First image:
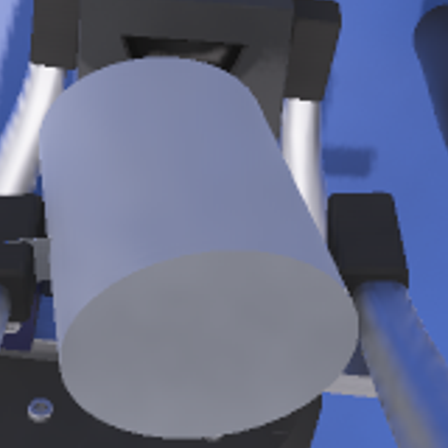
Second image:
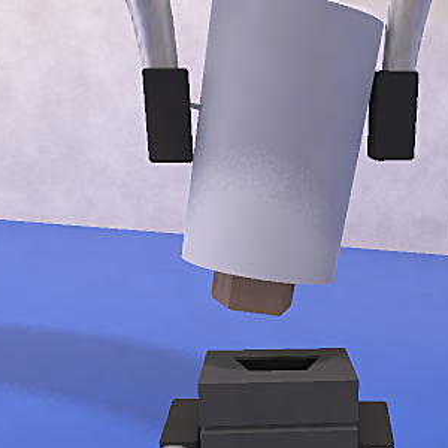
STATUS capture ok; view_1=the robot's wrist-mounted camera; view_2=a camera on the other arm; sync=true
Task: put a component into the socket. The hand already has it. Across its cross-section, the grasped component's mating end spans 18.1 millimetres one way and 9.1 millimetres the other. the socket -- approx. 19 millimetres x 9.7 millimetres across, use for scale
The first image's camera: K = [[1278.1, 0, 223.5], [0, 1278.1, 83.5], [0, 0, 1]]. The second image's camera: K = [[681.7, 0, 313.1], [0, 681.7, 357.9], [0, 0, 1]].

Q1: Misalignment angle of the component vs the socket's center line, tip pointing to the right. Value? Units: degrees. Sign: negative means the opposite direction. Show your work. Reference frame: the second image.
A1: Tip at [252, 308]
50 mm back along its center line: [291, 63]
If it were straight, that would be at [246, 58]
The difference has a component of 45.0 px to the right
At about 5.1 px/mm, that's 45.0 / 5.1 = 8.8 mm
Its rear end leans asin(8.8 / 50) = 10° that way, so its tip points to the left
Answer: -10

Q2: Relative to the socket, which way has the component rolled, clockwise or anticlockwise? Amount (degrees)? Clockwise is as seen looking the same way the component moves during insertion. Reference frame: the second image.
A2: 5° anticlockwise

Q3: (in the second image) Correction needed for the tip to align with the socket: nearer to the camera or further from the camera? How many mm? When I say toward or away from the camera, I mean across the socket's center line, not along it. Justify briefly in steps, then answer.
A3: The second image: tip at [252, 308], socket at [277, 363]
The first image: tip at [144, 107], socket at [181, 70]
Let g be the gap along the axis, d the offset away from the second image's camera, and s the offset to the right in the second image
s ≈ -5.2 mm
In the second image it looks 12.1 mm out along the axis: 0.96 g + 0.3 d + 0.01 s = 12.1
In the first image it looks 5.9 mm out along the axis: 0.39 g - 0.92 d + 0.01 s = 5.9
Solving: g = 13.0 mm, d = -1.0 mm
Answer: 1.0 mm further

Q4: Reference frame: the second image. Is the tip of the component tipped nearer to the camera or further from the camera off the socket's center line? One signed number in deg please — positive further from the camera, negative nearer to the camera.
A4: 1

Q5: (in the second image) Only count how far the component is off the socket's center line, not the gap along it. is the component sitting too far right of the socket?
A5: no

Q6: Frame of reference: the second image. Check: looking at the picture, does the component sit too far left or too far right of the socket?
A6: Too far left
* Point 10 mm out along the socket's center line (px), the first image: [180, 96]
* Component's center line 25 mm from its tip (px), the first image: [167, 189]
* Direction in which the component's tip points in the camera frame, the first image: [-0.18, -0.42, 0.89]
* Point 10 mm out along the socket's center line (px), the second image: [276, 320]
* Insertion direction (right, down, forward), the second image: [0.00, 0.96, 0.29]
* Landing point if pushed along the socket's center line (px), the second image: [254, 365]
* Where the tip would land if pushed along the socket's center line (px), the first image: [148, 74]
